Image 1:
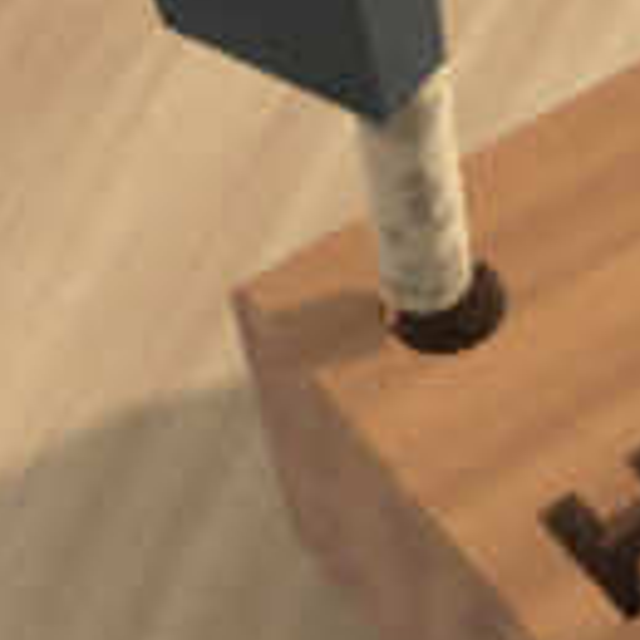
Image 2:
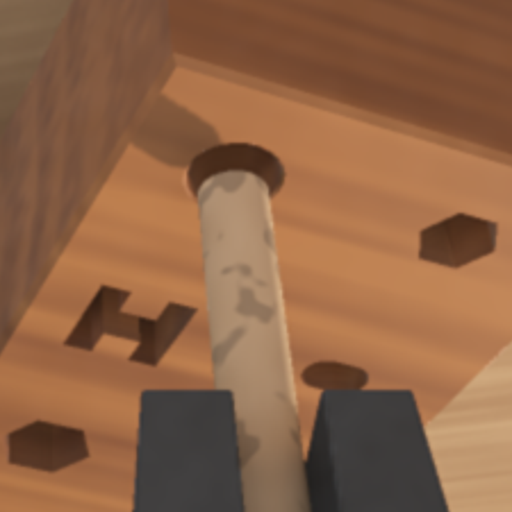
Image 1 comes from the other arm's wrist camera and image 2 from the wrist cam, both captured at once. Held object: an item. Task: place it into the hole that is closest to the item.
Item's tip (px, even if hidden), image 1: (427, 282)
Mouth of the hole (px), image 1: (443, 303)
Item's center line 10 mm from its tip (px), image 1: (411, 173)
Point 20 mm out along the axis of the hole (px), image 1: (411, 77)
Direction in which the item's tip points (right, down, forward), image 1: [-0.06, 0.58, 0.81]
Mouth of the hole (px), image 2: (234, 178)
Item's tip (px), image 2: (232, 190)
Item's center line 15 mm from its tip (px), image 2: (249, 344)
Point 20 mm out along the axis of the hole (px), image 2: (257, 384)
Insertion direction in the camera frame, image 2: [0.00, -0.72, 0.69]
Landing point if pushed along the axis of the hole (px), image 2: (230, 171)
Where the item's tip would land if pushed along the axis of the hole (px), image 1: (430, 302)
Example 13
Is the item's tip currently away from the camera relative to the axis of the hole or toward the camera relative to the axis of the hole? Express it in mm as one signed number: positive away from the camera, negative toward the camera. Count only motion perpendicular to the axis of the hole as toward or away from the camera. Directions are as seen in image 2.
-0.8
